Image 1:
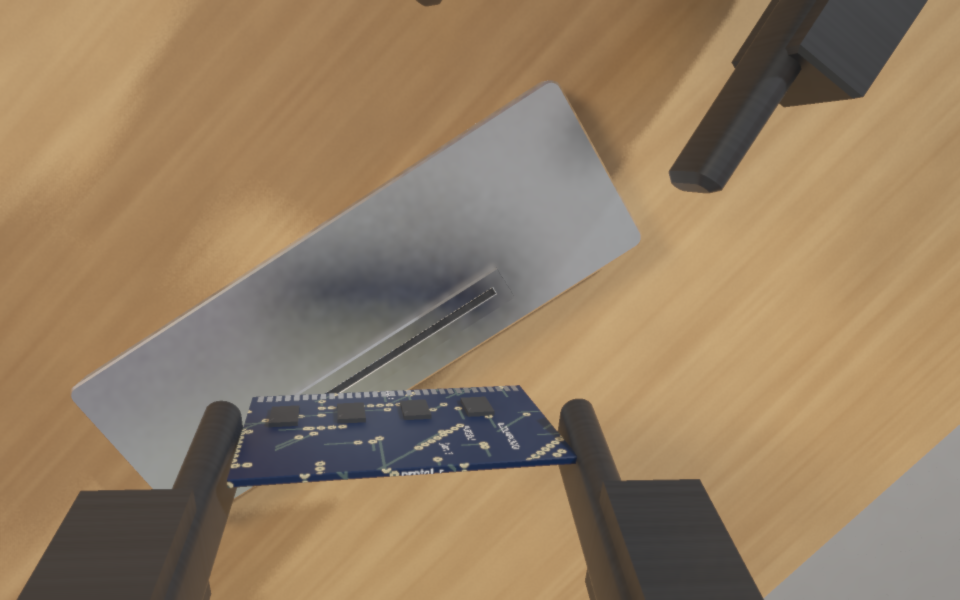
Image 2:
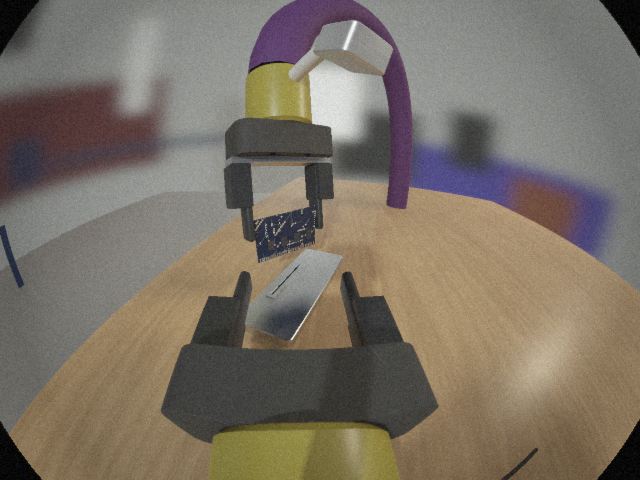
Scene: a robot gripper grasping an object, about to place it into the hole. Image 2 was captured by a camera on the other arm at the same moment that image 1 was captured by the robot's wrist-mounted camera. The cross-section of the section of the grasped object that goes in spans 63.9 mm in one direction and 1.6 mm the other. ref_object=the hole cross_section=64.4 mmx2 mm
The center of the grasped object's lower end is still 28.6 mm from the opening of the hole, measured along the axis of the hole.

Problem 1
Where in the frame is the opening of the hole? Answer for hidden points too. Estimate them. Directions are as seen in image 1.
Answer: x=397, y=352
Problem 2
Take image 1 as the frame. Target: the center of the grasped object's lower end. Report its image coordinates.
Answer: x=391, y=393
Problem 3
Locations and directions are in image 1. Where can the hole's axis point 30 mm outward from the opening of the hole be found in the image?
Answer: x=398, y=394
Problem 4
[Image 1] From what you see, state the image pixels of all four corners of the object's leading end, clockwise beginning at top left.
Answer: x=257, y=396, x=515, y=385, x=514, y=391, x=258, y=402
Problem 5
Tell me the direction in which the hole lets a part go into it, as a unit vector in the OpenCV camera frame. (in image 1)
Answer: [-0.11, -0.26, 0.96]
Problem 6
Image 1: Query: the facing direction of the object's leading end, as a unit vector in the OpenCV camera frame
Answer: [-0.20, -0.20, 0.96]
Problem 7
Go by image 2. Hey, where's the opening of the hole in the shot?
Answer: x=287, y=277
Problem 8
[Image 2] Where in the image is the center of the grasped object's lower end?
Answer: x=288, y=252
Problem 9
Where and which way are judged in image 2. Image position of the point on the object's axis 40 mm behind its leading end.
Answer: x=286, y=215
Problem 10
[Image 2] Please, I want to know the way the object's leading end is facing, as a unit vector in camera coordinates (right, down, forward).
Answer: [-0.02, 0.88, 0.47]
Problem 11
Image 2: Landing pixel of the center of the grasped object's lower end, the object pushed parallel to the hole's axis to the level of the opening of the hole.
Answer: x=288, y=277
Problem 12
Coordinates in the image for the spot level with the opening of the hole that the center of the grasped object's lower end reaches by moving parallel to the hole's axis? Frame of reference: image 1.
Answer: x=391, y=353
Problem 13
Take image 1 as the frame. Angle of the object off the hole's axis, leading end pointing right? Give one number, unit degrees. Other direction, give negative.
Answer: -5
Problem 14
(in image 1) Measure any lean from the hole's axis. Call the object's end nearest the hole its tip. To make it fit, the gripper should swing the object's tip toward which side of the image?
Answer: Right
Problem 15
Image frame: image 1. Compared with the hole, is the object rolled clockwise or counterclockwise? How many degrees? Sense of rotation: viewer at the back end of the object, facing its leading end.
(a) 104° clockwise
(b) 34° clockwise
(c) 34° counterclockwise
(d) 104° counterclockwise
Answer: b
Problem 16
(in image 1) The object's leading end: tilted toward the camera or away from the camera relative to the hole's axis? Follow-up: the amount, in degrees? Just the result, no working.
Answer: away, 4°
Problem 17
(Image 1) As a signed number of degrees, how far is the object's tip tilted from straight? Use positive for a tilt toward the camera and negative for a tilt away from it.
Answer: -4°
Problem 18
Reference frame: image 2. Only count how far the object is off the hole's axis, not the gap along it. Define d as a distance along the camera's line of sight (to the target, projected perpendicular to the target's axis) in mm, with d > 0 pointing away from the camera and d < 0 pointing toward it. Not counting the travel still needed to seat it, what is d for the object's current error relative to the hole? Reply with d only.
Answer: 1.1
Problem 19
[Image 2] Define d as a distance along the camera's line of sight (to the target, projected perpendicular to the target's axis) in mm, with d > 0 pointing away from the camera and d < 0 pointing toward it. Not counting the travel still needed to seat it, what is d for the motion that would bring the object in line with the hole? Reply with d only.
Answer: -1.1
